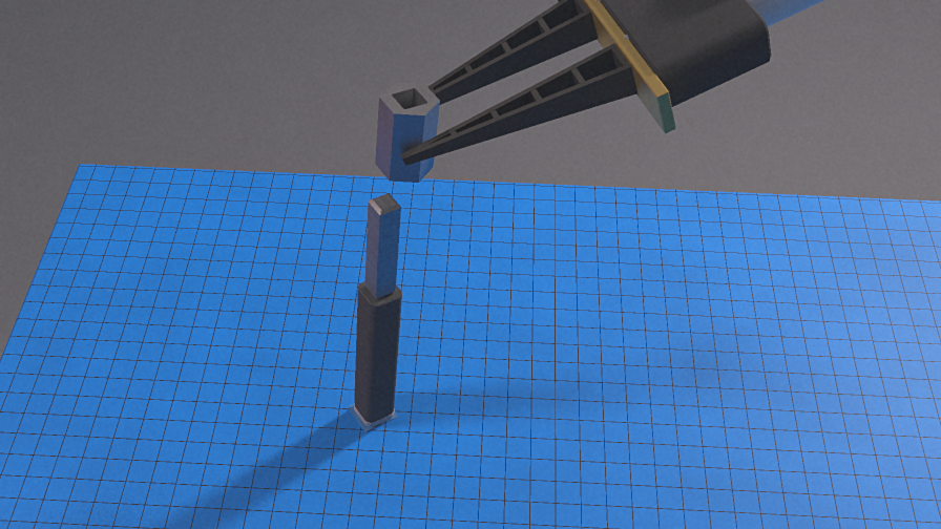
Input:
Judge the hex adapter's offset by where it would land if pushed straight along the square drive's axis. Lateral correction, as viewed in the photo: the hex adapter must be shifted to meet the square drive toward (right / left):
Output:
Left
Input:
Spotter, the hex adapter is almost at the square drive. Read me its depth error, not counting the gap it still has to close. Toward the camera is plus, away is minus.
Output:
-7.9 mm
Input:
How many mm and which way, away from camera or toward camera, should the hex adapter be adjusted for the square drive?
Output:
7.9 mm toward the camera.
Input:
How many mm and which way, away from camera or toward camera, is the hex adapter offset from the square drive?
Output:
7.9 mm away from the camera.
